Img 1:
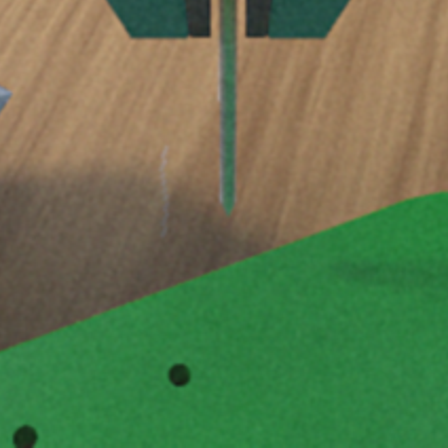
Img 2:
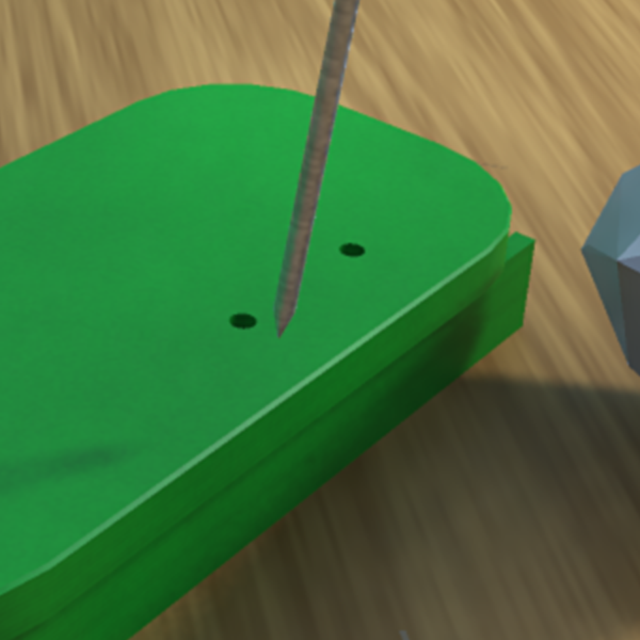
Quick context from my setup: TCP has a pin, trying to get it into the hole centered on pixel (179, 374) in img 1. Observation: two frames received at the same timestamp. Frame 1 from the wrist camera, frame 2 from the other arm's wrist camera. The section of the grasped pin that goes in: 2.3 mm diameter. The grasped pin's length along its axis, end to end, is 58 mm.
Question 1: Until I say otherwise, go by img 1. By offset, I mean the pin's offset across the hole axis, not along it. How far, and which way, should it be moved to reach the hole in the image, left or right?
4.2 mm left

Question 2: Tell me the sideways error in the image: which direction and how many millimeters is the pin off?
Right, 4.2 mm

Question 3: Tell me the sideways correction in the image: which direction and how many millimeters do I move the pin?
Left, 4.2 mm

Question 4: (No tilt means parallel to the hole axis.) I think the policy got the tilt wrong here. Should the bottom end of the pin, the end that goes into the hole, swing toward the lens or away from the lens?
away

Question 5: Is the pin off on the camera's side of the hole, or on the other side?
the other side

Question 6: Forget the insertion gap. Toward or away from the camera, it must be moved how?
Toward the camera

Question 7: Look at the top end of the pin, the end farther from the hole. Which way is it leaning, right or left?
Left
